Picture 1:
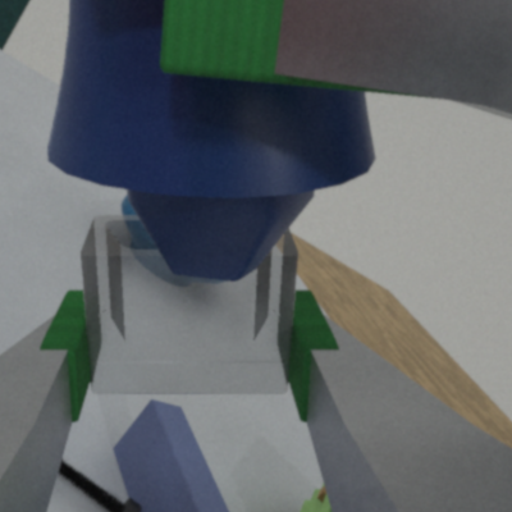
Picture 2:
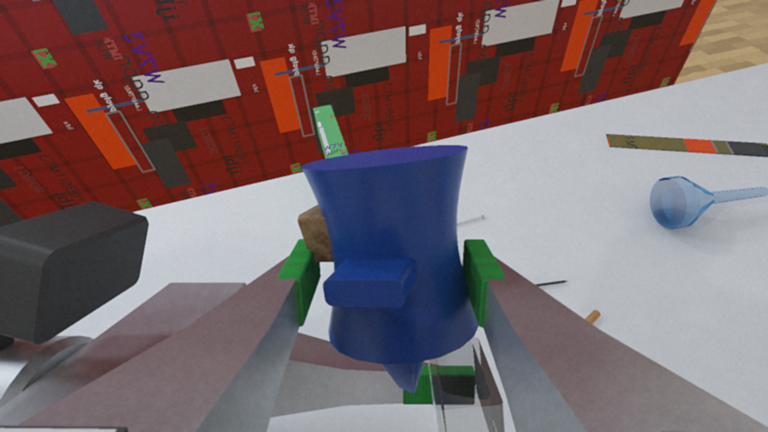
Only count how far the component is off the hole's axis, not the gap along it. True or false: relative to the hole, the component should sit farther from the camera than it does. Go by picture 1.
True
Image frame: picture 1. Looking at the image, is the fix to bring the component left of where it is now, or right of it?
The fix is to bring it left.
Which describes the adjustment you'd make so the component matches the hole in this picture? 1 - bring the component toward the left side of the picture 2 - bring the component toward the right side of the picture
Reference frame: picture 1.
1
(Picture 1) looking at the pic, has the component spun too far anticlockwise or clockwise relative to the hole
clockwise
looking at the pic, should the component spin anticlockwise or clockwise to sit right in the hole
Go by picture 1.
anticlockwise
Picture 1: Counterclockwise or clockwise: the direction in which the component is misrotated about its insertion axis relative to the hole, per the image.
clockwise
